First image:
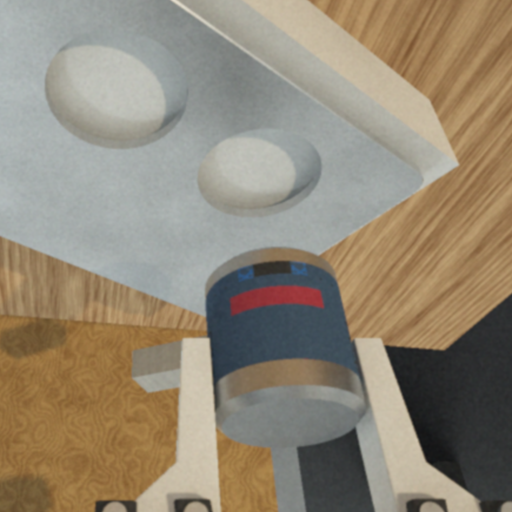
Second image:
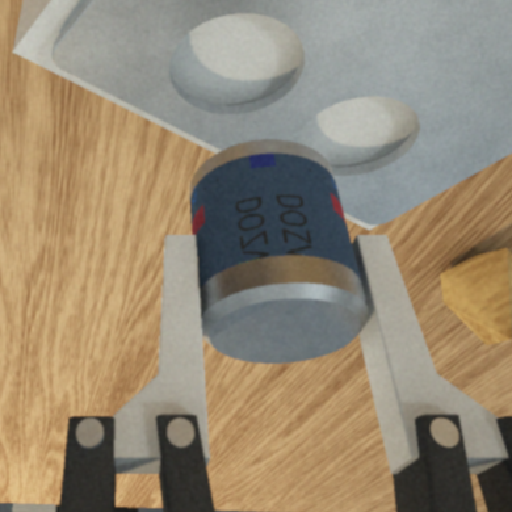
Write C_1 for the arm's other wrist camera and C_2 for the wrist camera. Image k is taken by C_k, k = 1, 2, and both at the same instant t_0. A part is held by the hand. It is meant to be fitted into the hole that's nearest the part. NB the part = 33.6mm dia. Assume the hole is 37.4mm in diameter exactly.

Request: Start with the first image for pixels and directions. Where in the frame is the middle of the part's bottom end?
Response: [268, 281]
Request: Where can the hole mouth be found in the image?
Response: [258, 177]
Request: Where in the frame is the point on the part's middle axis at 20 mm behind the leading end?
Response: [278, 349]
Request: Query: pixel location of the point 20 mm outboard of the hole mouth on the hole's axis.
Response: [266, 227]
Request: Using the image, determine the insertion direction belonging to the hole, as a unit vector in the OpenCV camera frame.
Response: [0.00, -0.80, 0.60]
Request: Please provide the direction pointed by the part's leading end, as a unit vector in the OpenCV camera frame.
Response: [0.00, -0.80, 0.60]
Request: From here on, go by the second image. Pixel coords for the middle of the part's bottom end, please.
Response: [259, 180]
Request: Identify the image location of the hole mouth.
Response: [236, 68]
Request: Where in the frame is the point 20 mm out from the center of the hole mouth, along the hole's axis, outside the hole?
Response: [244, 120]
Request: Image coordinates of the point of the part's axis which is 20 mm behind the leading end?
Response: [270, 252]
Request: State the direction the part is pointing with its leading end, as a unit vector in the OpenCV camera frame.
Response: [0.00, -0.75, 0.66]
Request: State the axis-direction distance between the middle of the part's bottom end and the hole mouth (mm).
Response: 39.1 mm
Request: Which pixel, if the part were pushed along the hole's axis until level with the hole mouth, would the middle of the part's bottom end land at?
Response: [242, 69]
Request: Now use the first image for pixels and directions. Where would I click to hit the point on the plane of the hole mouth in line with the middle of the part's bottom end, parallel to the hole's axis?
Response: [253, 175]
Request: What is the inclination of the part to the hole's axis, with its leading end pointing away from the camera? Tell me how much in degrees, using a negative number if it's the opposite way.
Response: 0
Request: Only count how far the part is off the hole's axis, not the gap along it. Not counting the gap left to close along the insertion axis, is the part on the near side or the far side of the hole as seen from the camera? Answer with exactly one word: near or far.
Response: near
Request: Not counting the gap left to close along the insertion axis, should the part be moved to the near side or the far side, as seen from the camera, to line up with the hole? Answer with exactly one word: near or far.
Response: far
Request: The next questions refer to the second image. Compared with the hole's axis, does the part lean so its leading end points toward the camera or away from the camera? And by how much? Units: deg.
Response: 0°
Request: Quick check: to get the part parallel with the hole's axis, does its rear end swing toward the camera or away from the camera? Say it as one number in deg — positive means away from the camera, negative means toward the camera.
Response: 0
